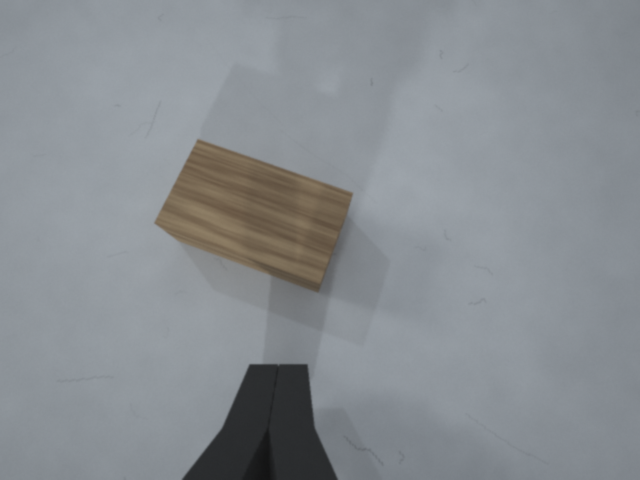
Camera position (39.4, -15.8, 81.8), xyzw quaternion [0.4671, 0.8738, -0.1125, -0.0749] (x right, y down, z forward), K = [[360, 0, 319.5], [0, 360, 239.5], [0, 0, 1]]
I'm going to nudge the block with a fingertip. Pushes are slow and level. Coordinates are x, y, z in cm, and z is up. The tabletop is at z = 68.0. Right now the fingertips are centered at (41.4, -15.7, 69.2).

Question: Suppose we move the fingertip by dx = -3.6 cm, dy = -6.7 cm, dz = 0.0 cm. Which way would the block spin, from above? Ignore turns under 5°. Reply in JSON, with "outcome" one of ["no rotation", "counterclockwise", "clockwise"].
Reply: {"outcome": "clockwise"}
